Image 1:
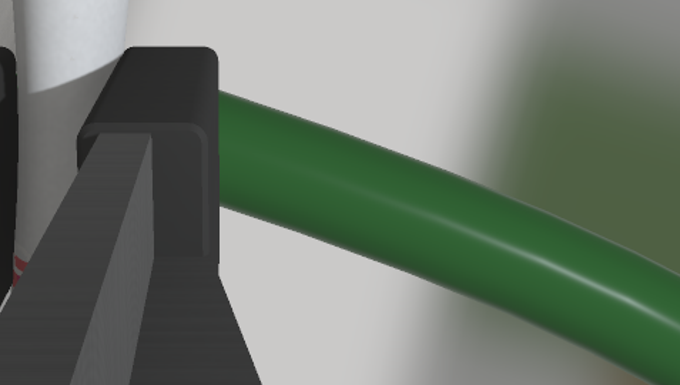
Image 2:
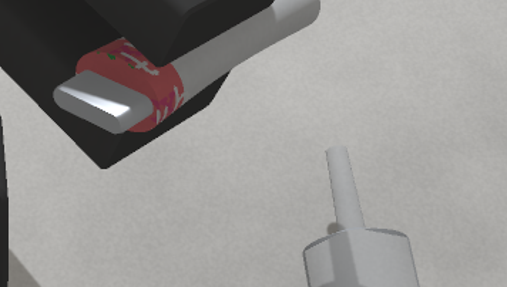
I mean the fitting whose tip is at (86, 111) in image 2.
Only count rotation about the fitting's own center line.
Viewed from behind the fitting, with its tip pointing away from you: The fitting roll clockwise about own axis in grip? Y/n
yes
